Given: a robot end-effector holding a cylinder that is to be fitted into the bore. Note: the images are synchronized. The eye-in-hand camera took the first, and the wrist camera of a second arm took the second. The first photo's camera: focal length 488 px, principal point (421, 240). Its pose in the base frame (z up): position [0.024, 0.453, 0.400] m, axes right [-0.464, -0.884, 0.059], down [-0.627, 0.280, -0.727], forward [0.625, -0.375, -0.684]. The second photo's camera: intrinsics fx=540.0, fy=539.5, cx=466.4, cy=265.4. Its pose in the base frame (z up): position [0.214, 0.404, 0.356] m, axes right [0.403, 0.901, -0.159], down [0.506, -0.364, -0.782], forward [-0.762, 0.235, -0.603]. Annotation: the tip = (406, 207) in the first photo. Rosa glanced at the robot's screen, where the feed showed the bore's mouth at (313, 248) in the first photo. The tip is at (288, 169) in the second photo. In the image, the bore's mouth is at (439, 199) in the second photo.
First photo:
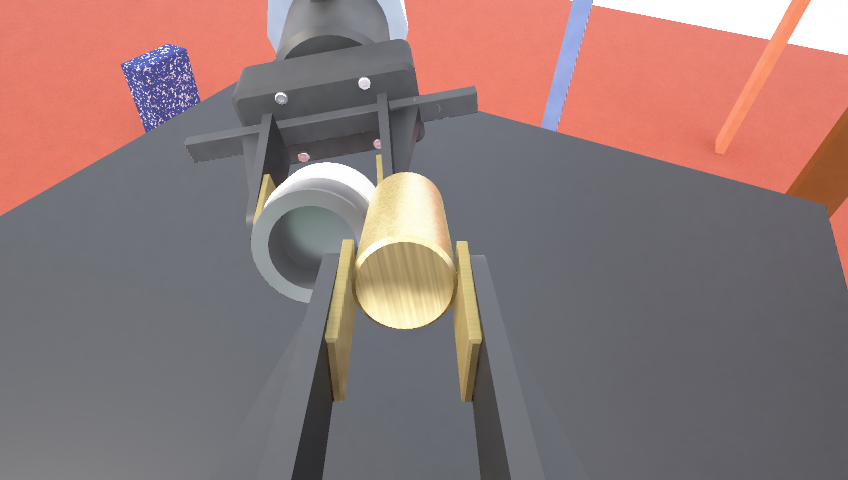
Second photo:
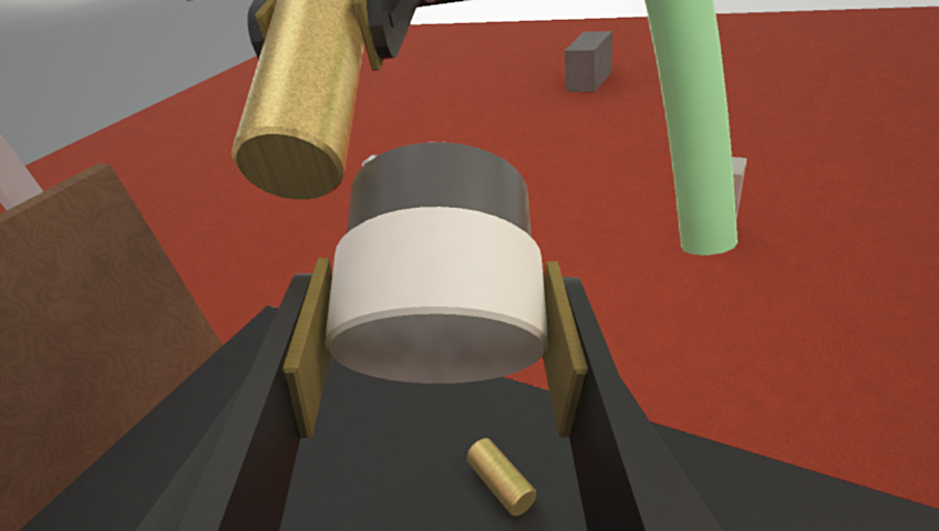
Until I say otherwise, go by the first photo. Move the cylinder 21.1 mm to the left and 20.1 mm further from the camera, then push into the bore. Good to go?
No. Swing the cylinder's back end 3° nearer to the camera, pivoting on its tip. Then make that move, and guide it straight in.
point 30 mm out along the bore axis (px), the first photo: (288, 294)
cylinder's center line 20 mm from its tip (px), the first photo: (405, 233)
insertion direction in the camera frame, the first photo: [-0.03, -0.32, 0.95]
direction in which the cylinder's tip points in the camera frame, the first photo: [-0.02, -0.38, 0.92]
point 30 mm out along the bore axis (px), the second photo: (441, 89)
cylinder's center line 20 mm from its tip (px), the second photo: (305, 94)
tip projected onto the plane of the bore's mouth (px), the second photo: (287, 172)
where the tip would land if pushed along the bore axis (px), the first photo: (406, 206)
